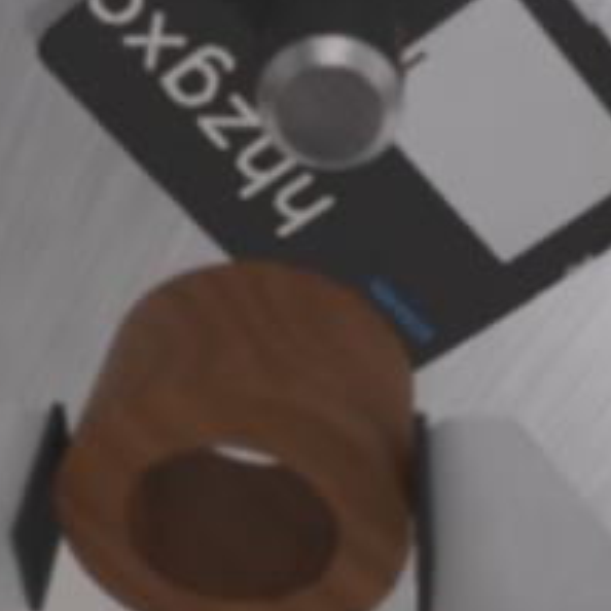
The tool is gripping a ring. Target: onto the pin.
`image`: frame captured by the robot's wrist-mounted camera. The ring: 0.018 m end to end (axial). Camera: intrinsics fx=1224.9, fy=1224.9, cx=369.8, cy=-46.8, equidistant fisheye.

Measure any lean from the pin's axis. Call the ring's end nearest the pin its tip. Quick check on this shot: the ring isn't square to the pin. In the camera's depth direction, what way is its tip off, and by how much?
Away from the camera, 3°
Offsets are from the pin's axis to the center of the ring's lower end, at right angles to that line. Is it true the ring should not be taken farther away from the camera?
Yes
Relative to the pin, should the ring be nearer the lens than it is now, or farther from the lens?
Nearer
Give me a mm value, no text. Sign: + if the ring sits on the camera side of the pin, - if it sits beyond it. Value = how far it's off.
-14
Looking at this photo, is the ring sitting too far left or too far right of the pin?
It's sitting too far left.
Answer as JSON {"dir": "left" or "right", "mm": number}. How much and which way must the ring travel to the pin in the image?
{"dir": "right", "mm": 4}
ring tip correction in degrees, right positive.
-3
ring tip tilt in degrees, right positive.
3
